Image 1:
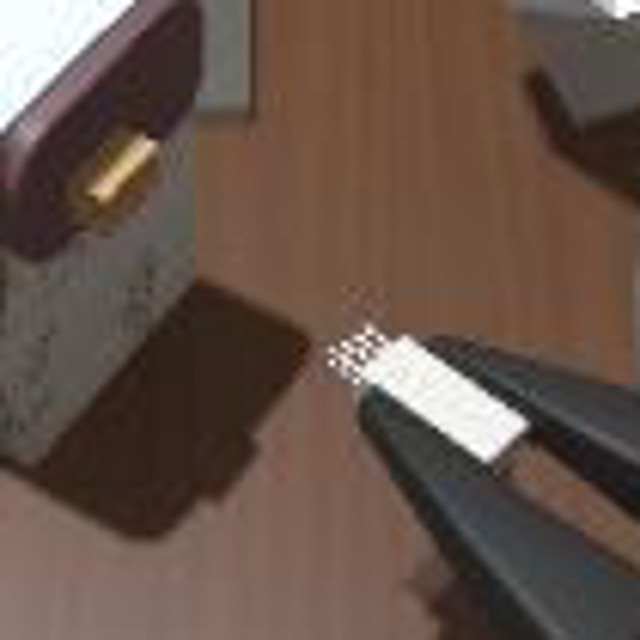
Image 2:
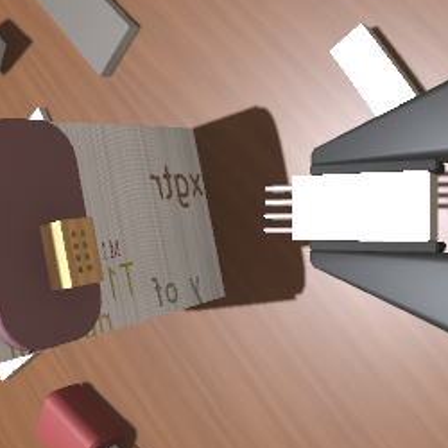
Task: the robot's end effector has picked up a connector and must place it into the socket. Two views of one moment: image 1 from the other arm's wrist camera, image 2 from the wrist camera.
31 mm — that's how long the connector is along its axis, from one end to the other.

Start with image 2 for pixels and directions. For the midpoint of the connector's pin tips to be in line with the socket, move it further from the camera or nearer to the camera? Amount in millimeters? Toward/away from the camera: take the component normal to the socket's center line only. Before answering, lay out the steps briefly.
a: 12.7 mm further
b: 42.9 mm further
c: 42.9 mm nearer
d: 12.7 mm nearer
Image 2: tip at (269,209), socket at (82,251)
Image 1: tip at (346,344), socket at (133,191)
Let g be the gap along the axis, d the offset away from image 2's camera, and s the offset downward in image 2
s ≈ 0.2 mm
In image 2 it looks 35.2 mm out along the axis: 0.64 g + 0.77 d = 35.2
In image 1 it looks 40.7 mm out along the axis: 0.91 g + 0.36 d - 0.23 s = 40.7
Solving: g = 39.8 mm, d = 12.7 mm
Final answer: d

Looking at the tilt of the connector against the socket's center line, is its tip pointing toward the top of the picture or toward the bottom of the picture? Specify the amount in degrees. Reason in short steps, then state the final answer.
Tip at (269,209)
30 mm back along its center line: (426,207)
If it were straight, that would be at (421,176)
The difference has a component of 30.6 px toward the bottom of the picture
At about 6.17 px/mm, that's 30.6 / 6.17 = 5.0 mm
Its back end leans asin(5.0 / 30) = 10° that way, so its tip points toward the top of the picture
Final answer: 10° up

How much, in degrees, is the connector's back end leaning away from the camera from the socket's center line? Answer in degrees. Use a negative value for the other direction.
0

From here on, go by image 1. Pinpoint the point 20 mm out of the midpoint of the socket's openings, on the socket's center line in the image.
(237,242)

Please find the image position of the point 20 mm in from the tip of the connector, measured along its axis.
(445,414)

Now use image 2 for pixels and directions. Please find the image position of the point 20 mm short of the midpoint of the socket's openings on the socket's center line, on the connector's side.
(147,236)

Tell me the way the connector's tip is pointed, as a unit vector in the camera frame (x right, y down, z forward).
[-0.79, -0.02, 0.61]

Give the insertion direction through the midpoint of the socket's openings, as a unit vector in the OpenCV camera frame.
[-0.76, 0.14, 0.63]

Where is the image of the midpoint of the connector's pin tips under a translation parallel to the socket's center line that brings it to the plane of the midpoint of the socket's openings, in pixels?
(123,242)

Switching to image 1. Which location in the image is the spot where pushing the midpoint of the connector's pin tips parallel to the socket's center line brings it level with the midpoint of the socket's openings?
(139,241)
